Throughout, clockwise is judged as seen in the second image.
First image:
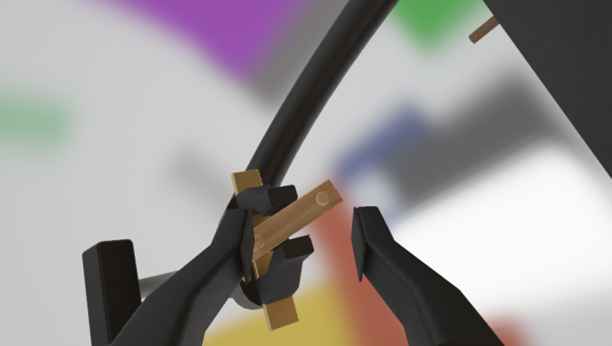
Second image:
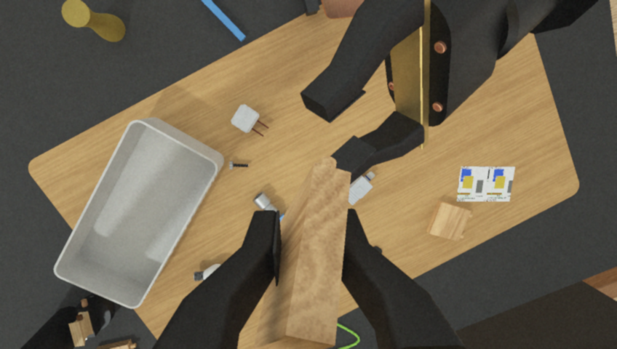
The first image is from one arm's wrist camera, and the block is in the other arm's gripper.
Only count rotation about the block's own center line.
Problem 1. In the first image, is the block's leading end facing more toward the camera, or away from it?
Toward
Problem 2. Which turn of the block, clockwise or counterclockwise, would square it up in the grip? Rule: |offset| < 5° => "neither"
Counterclockwise
